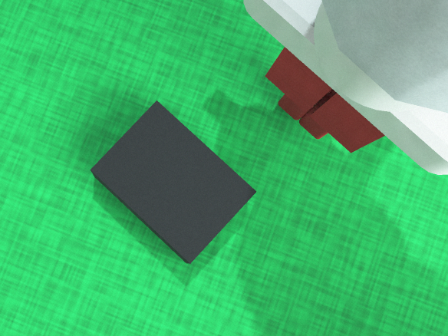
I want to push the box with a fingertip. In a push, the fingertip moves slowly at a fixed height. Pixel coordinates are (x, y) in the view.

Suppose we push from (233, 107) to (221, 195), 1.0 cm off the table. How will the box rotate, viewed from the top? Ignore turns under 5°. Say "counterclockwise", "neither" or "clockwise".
clockwise
